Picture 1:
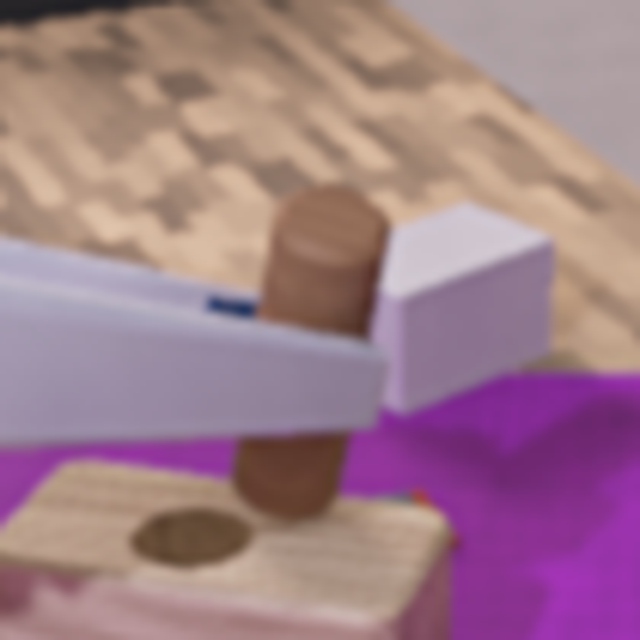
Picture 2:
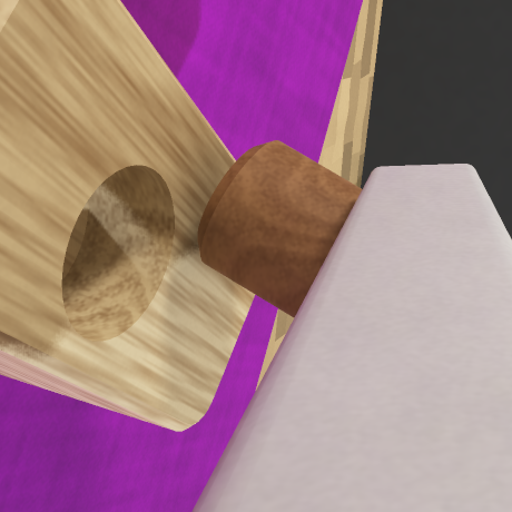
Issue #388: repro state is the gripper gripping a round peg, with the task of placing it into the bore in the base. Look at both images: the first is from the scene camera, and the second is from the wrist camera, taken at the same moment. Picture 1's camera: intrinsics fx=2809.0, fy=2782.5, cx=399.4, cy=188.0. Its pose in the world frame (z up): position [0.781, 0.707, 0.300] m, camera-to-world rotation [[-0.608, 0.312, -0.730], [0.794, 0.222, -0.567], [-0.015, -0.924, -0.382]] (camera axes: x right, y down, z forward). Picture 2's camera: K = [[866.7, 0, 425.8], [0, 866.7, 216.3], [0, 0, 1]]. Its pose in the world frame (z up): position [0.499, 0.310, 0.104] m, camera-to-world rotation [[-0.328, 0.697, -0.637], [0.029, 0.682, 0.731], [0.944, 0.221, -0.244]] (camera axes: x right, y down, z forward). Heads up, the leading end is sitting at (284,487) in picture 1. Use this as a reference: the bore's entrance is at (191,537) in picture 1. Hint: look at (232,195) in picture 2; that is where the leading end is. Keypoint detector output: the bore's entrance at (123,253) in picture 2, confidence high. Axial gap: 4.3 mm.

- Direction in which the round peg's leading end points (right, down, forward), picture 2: [-0.86, -0.50, 0.09]
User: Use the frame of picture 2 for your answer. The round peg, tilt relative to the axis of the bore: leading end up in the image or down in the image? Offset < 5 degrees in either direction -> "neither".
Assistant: Up
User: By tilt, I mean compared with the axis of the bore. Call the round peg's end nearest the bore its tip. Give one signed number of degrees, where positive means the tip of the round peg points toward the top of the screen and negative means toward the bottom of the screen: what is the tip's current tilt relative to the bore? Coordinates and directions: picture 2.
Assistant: 16.3
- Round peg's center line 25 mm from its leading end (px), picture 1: (301,393)
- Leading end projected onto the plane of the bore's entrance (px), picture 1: (284,507)
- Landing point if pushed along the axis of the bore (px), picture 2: (206,189)
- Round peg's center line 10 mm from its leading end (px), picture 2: (289,229)
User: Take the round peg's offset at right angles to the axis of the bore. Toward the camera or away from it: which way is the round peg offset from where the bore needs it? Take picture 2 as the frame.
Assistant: Away
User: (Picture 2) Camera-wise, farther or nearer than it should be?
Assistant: Farther
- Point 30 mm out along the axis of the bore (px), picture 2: (335,310)
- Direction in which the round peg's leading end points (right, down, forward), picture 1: [-0.15, 0.77, 0.62]
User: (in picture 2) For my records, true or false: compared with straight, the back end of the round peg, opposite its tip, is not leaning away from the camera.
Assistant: False
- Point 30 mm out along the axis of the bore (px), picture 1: (184,394)
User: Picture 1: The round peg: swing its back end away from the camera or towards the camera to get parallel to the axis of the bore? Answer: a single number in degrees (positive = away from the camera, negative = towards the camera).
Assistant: 17.3
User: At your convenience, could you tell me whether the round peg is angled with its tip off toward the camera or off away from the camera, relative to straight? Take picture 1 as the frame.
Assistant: Away
